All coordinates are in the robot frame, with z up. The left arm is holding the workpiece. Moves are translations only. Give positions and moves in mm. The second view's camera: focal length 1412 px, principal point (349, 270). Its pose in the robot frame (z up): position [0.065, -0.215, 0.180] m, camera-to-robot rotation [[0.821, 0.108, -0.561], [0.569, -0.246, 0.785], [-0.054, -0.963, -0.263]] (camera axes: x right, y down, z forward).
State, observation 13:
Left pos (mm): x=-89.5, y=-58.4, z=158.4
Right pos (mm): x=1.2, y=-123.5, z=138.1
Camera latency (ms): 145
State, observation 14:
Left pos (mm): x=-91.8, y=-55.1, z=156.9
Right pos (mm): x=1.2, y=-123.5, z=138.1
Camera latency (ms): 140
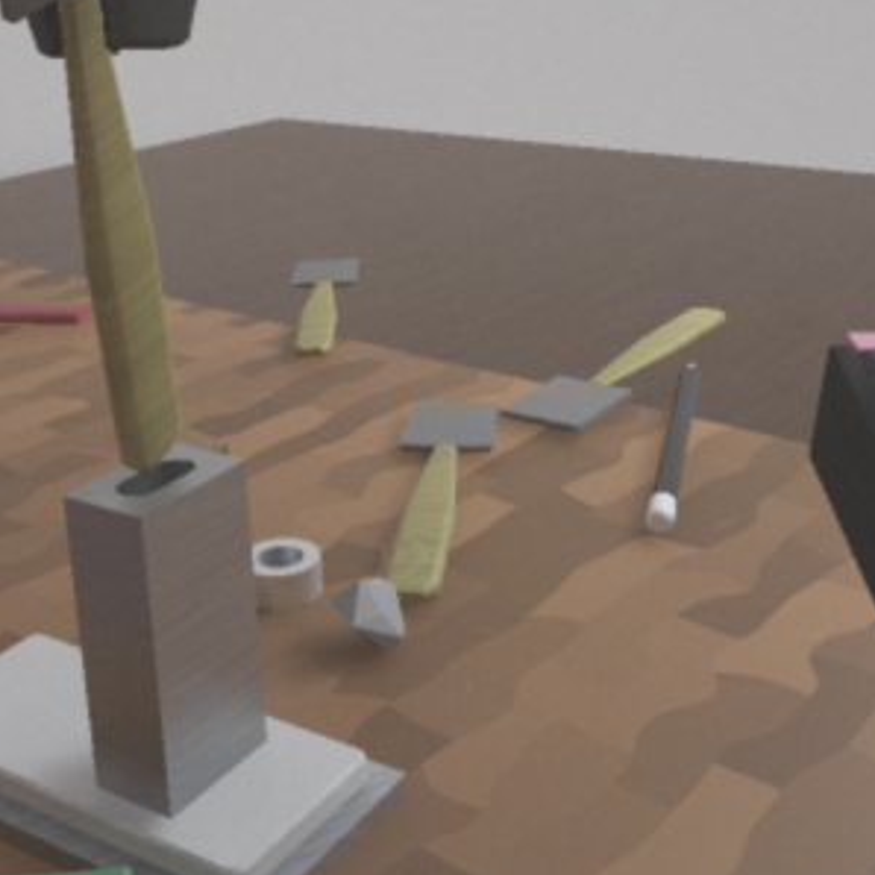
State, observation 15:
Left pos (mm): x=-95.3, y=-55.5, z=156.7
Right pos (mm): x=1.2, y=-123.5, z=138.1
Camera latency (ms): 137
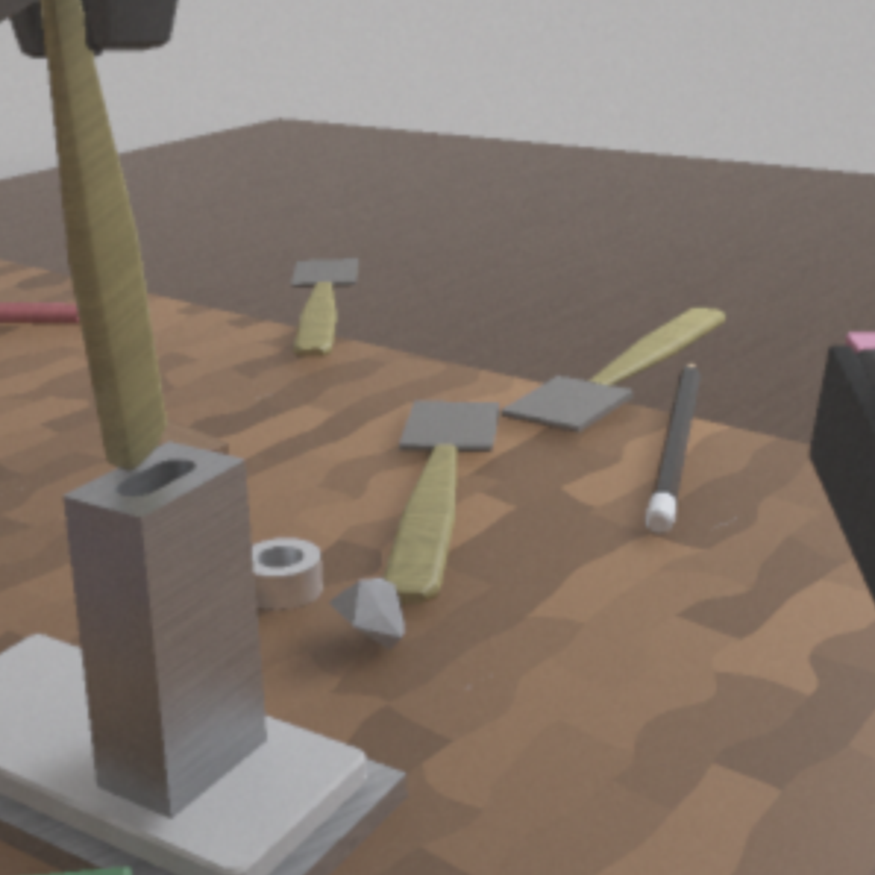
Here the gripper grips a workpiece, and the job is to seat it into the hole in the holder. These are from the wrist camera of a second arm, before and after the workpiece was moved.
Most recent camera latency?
137 ms
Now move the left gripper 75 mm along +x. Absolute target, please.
x=-20.3, y=-55.5, z=156.7
